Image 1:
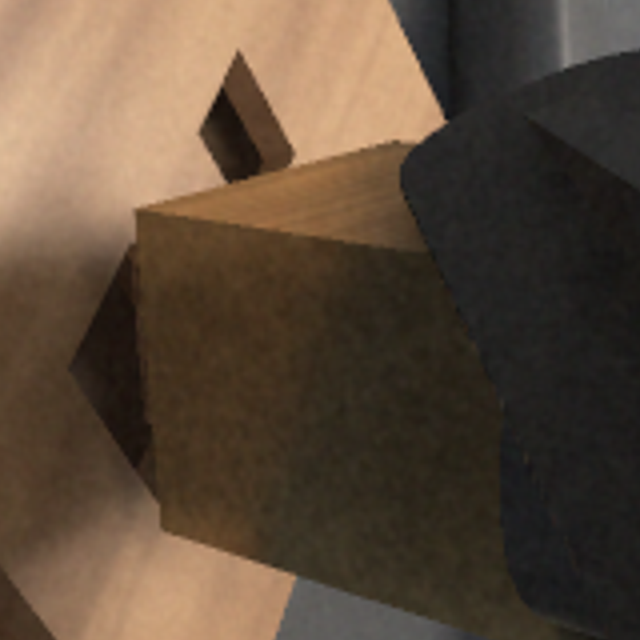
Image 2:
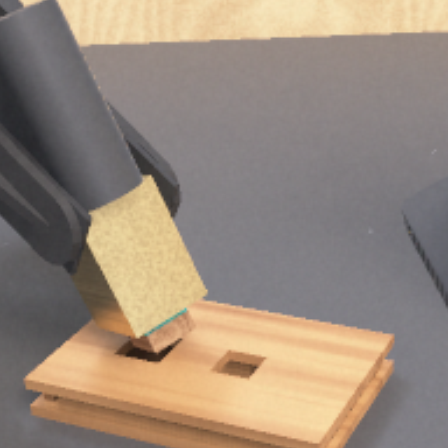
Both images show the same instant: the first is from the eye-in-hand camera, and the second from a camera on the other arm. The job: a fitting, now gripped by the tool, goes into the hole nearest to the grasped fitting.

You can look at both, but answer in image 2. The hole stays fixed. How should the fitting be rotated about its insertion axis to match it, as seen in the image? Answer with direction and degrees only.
counterclockwise 30 degrees
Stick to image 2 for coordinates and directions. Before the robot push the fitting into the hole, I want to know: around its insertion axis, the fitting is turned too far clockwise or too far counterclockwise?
Too far clockwise
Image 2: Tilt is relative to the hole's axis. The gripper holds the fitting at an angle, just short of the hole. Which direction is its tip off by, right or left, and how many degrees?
Right, 19 degrees
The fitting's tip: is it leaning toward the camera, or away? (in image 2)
toward
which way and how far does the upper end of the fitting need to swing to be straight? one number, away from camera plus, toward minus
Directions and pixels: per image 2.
-11°
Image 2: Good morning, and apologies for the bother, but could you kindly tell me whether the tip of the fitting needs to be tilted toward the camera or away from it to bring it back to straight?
Away
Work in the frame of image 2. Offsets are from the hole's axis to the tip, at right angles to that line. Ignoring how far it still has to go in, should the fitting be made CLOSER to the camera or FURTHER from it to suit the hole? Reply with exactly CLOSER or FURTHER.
FURTHER
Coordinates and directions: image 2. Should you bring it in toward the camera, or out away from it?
Out away from it
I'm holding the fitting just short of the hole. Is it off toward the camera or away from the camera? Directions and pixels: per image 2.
It's off toward the camera.
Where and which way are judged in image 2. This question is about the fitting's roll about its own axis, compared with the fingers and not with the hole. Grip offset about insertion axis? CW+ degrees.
+16°
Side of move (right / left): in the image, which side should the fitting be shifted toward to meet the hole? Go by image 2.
Left
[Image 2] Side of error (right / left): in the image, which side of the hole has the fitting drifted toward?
Right
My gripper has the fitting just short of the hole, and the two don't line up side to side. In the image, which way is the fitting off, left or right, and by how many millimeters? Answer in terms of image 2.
Right, 4 mm
